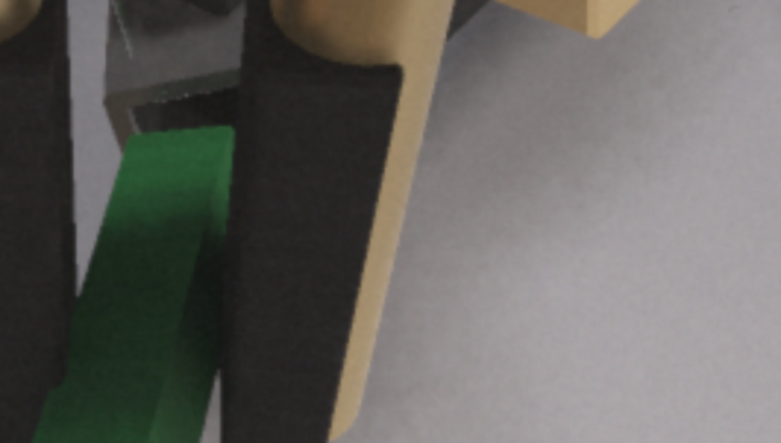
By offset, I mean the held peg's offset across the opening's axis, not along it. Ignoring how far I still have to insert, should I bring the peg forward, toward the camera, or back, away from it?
I should bring it back.
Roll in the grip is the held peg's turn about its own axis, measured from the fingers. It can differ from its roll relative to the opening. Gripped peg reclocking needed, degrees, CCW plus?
-19°
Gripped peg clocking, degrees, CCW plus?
+19°
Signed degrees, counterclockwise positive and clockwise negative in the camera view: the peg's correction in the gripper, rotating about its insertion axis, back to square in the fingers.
-19°
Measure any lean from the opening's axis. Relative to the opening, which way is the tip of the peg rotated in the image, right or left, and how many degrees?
Right, 11 degrees
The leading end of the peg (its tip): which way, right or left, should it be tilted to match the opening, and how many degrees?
Left, 11°
